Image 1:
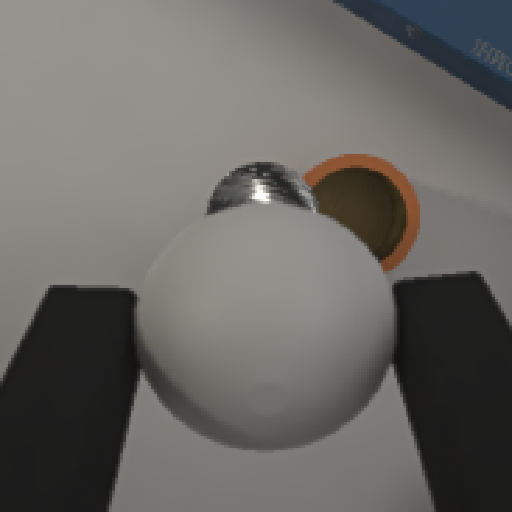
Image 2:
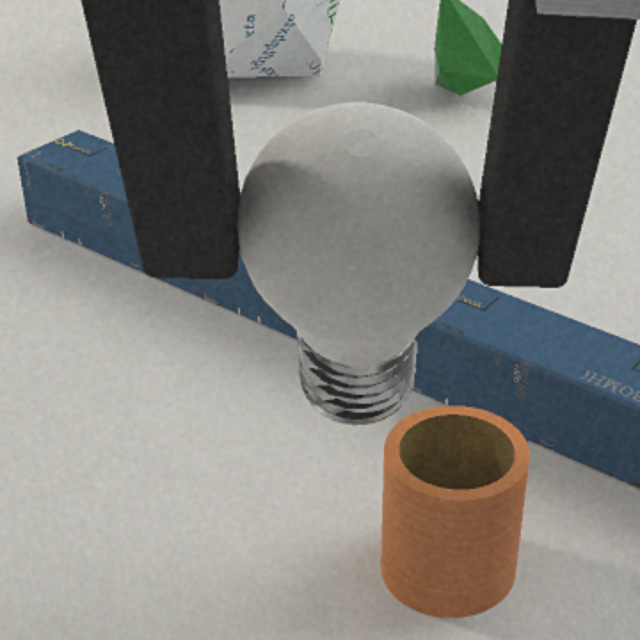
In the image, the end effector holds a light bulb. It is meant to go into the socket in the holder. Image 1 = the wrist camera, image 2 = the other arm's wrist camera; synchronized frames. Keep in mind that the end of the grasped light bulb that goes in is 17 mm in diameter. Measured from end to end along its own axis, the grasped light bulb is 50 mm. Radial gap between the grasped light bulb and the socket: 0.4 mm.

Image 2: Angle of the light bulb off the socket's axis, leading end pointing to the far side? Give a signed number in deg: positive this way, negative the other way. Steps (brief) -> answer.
If it were straight, the light bulb would be seen about 53° from end-on
It's seen about 32° from end-on
Its rear end leans 53 - 32 = 21° to the near side, so its leading end points to the far side
Answer: 21
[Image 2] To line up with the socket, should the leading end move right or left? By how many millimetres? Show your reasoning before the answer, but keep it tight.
Leading end at [356, 378], socket at [457, 450]
Gap along the axis ≈ 11.6 mm
Pushed straight in, it lands at [356, 439]
Its miss has a component of 101.3 px left
Scale that way ≈ 6.58 px/mm
Offset = 101.3 / 6.58 = 15.4 mm
Answer: 15.4 mm right
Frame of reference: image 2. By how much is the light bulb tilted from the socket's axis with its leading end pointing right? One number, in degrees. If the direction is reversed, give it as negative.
-1
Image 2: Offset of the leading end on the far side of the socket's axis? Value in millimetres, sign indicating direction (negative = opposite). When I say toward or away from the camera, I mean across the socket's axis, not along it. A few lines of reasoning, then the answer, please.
Leading end at [356, 378], socket at [457, 450]
Gap along the axis ≈ 11.6 mm
Pushed straight in, it lands at [356, 439]
Its miss has a component of 7.1 px to the far side
Scale that way ≈ 4.21 px/mm
Offset = 7.1 / 4.21 = 1.7 mm
Answer: 1.7
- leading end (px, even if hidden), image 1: [262, 209]
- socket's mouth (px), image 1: [354, 218]
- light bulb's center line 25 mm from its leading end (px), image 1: [264, 284]
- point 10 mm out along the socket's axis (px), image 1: [361, 220]
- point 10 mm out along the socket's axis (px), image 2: [460, 398]
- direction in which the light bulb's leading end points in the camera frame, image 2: [-0.10, 0.54, 0.84]
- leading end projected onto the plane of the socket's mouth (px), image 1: [262, 208]
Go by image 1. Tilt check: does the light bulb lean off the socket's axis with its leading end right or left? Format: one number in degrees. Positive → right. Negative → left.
-1
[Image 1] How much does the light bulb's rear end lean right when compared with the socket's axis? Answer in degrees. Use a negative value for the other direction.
1
